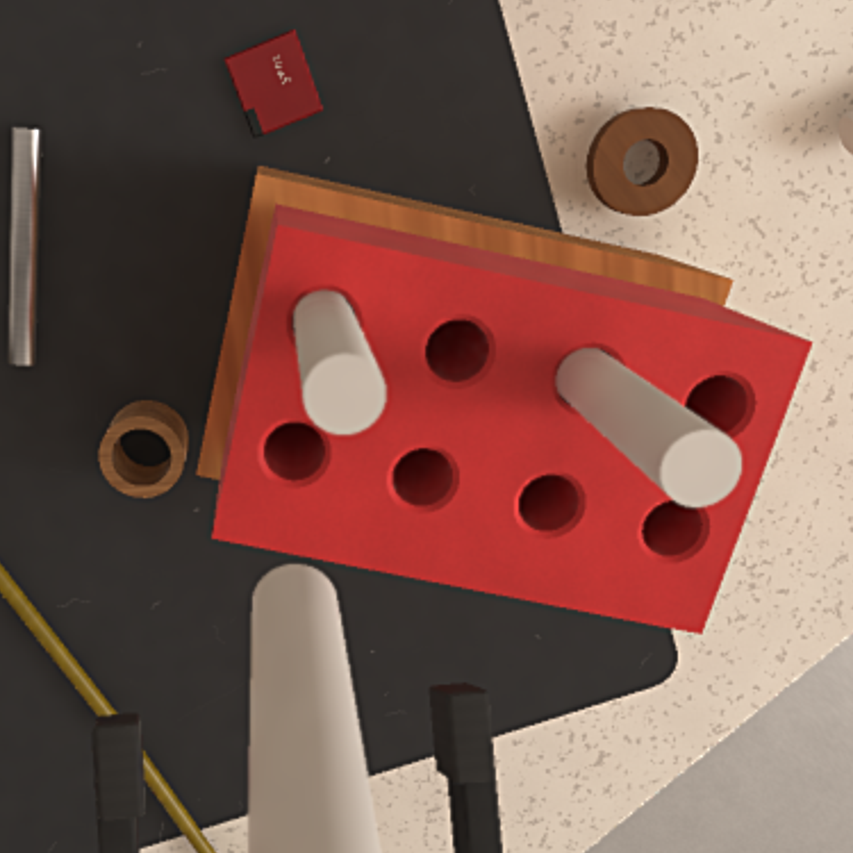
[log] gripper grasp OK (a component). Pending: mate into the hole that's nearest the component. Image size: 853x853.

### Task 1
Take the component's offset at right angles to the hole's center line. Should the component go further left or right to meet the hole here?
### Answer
right
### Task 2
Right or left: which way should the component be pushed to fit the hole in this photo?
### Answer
It should be pushed to the right.
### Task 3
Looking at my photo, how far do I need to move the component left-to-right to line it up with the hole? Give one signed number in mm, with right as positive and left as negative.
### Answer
+2 mm
